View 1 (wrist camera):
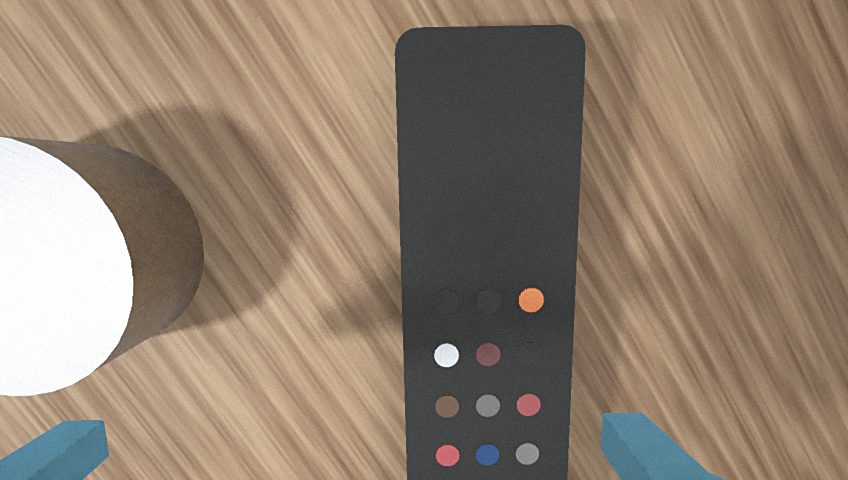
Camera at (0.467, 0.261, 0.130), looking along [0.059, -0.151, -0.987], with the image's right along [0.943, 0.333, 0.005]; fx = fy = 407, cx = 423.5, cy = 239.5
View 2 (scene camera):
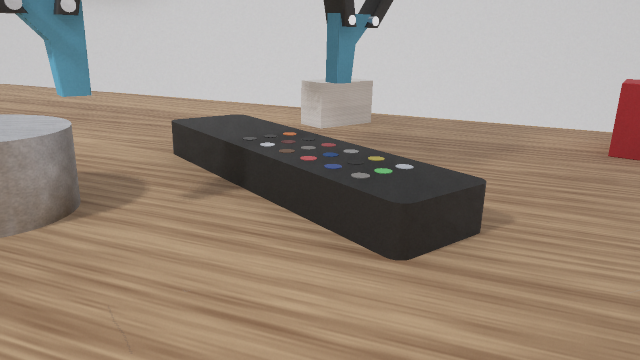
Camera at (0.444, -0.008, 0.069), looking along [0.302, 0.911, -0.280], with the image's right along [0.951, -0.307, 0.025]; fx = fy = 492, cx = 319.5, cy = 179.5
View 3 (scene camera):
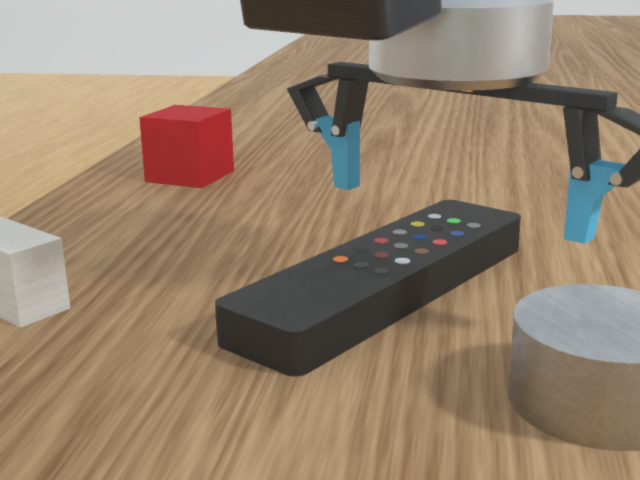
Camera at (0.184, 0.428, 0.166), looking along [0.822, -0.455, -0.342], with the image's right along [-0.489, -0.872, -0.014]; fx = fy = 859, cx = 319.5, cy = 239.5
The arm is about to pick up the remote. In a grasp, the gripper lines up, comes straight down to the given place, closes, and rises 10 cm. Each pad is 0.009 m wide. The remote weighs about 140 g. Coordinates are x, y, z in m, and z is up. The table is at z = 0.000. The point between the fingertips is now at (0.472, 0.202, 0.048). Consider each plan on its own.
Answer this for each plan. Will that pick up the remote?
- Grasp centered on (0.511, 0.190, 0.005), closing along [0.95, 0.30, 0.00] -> Yes
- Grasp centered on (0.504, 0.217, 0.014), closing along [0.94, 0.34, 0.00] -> Yes
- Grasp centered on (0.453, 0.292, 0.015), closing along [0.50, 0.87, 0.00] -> No
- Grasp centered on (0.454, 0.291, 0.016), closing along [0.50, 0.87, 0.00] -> No
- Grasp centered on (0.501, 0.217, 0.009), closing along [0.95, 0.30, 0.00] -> Yes
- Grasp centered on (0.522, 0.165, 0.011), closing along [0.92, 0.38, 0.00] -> Yes
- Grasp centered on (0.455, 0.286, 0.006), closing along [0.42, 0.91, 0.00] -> No
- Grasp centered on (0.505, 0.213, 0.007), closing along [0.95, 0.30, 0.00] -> Yes
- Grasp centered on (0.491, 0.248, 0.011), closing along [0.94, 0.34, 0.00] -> Yes
